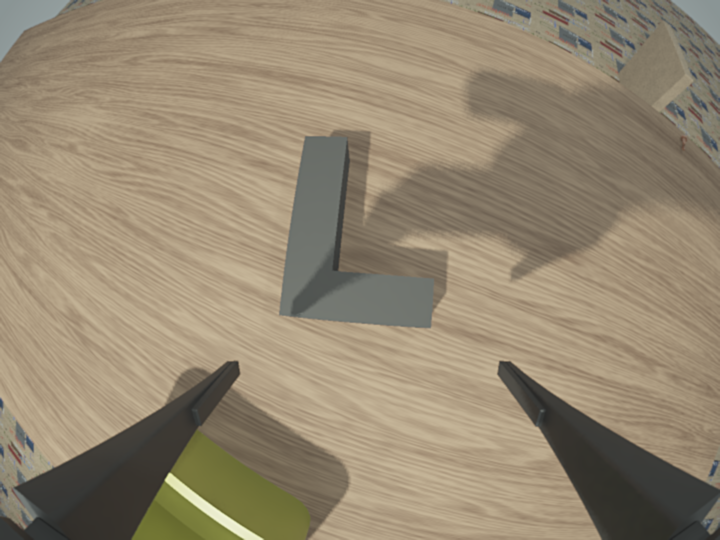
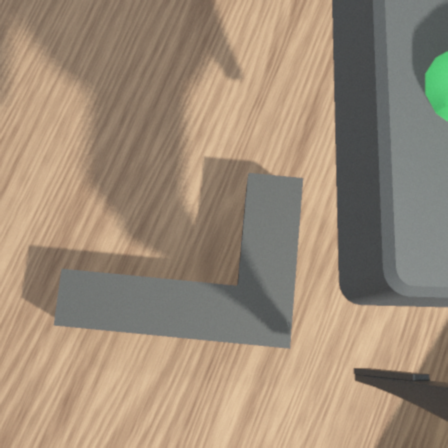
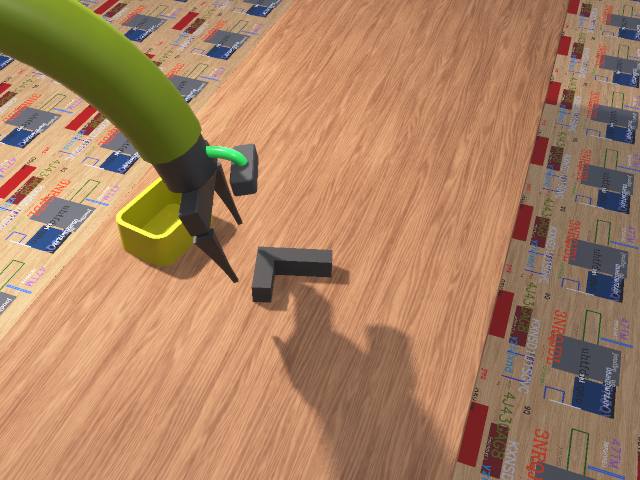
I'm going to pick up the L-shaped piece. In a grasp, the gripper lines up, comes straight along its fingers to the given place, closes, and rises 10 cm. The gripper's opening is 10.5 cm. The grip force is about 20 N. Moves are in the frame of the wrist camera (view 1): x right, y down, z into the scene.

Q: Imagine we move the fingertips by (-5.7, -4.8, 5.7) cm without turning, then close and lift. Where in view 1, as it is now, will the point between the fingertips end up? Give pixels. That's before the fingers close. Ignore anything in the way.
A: (265, 255)

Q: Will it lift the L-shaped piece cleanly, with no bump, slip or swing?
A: Yes.
